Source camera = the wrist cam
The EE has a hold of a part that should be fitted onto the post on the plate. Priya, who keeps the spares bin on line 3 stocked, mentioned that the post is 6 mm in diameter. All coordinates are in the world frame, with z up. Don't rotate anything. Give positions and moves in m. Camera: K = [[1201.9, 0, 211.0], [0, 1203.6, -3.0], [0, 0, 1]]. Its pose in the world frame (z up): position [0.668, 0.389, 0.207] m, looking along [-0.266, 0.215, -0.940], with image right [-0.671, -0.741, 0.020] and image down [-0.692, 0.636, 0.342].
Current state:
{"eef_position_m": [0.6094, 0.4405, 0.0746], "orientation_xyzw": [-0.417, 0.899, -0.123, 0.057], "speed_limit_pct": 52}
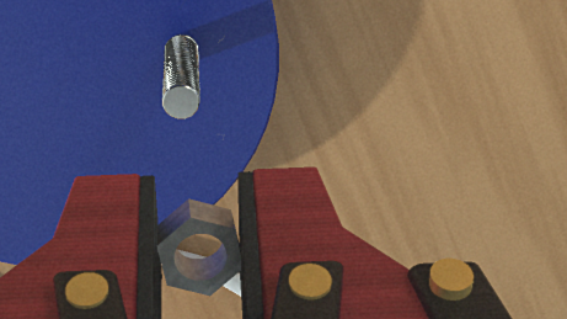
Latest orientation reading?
[-0.417, 0.899, -0.123, 0.057]
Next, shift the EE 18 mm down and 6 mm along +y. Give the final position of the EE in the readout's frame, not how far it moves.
[0.6094, 0.4465, 0.0566]
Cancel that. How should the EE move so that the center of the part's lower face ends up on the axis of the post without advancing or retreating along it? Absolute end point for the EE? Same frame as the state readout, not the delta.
[0.6111, 0.4421, 0.0746]
